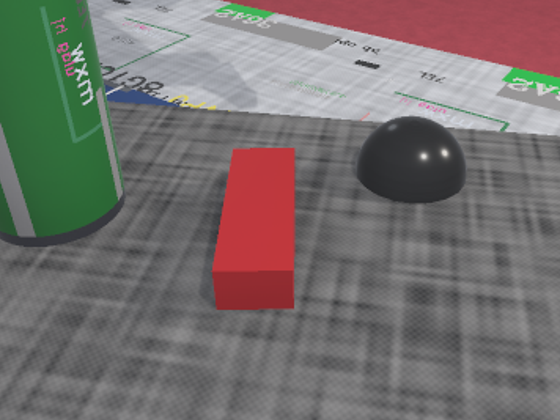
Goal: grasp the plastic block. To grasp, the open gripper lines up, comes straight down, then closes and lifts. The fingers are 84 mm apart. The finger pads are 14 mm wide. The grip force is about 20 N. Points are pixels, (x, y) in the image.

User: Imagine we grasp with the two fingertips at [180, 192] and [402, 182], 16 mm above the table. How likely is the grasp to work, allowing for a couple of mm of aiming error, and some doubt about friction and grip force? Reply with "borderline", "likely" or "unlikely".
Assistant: borderline
